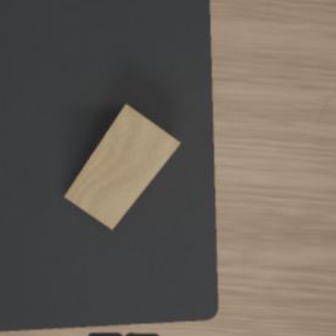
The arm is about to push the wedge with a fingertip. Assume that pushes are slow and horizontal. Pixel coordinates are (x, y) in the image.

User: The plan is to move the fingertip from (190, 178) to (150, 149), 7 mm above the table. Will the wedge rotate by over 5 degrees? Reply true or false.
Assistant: true

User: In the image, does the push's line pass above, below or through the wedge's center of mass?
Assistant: Above it

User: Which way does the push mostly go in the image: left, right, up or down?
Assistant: left
